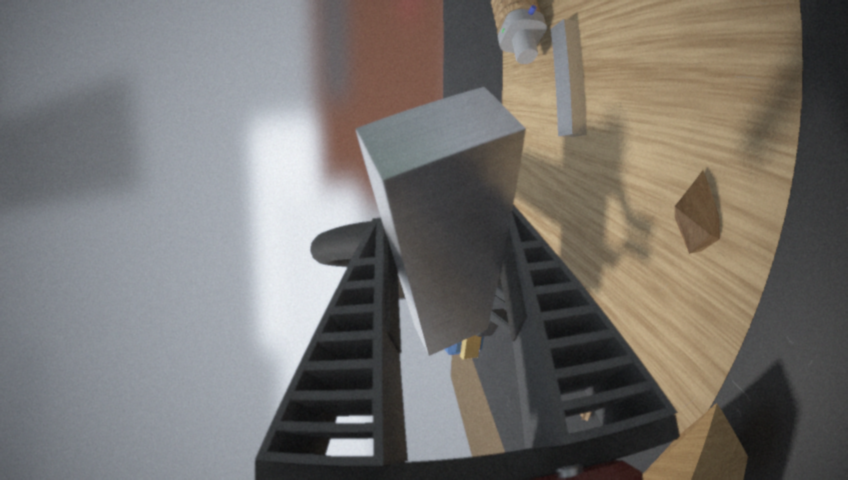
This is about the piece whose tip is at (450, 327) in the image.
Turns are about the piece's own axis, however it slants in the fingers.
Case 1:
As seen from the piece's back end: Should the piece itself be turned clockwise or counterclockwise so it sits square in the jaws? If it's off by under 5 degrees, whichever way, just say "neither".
Clockwise
